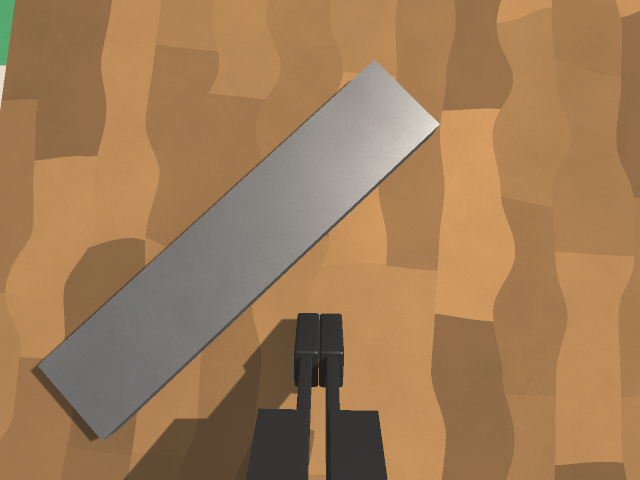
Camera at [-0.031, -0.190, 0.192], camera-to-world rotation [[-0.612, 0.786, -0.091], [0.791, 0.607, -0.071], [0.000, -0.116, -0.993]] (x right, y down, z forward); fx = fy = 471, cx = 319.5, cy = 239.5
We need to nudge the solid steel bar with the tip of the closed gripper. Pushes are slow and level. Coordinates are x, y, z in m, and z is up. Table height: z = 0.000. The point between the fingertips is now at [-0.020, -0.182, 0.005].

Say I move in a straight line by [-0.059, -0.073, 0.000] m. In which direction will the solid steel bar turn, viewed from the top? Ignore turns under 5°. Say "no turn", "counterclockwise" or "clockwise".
counterclockwise
